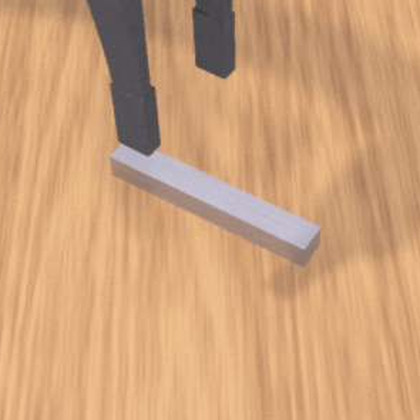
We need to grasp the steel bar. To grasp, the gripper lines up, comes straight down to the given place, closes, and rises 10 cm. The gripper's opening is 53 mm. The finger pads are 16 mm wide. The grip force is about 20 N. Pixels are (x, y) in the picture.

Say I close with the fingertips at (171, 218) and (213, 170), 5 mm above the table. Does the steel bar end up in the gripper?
Yes
